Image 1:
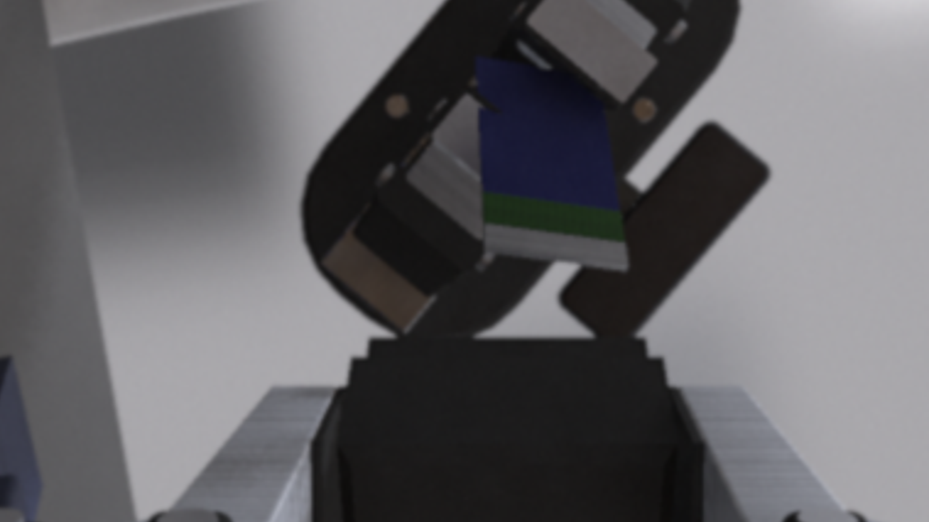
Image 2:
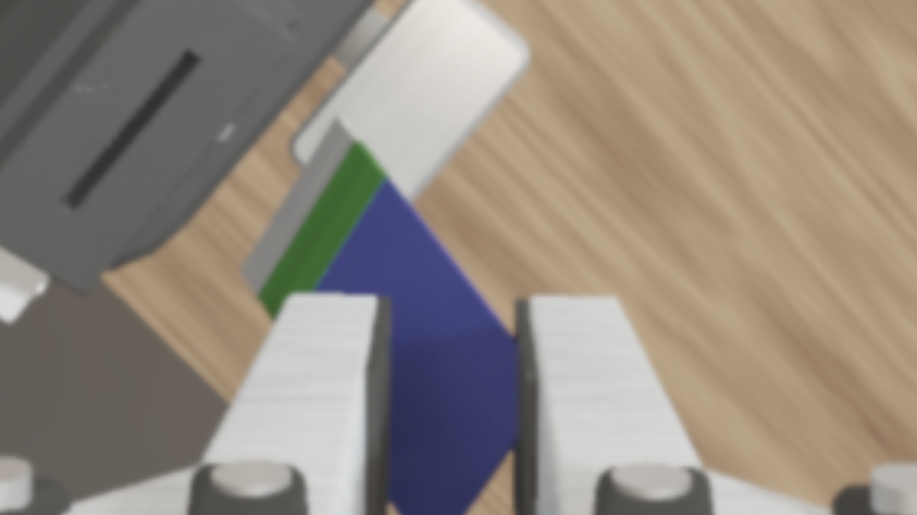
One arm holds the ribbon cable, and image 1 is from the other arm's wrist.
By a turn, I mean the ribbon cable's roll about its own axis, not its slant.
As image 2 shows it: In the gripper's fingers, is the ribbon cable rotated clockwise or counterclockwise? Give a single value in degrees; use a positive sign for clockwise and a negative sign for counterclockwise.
+36
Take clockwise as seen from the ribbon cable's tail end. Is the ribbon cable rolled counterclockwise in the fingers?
no
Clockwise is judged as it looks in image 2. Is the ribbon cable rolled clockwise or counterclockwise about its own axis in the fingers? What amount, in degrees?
clockwise, 36°
